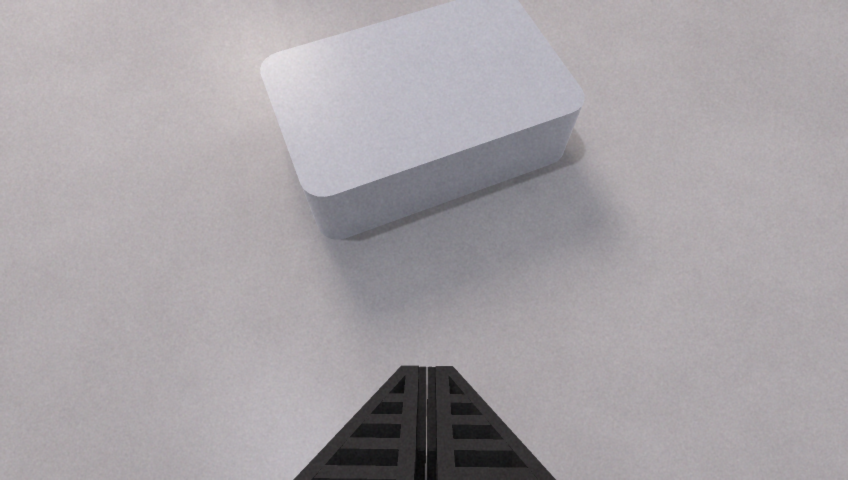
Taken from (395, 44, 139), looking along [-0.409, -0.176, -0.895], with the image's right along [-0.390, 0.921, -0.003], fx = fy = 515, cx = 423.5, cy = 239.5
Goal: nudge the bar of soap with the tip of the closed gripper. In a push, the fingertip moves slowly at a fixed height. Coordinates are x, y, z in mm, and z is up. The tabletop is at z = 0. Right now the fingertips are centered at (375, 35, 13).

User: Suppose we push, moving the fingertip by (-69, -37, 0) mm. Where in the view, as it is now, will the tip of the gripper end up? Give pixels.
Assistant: (403, 130)

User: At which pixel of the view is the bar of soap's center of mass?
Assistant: (420, 109)

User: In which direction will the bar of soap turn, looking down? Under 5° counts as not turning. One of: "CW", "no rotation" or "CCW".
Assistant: CW

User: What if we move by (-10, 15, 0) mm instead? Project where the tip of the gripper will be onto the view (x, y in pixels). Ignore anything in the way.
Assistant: (500, 379)
